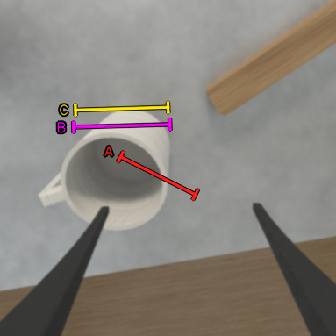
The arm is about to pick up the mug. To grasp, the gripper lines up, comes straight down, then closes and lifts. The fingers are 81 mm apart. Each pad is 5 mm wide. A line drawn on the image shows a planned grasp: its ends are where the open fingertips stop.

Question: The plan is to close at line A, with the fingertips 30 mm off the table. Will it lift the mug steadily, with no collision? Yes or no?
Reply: Yes
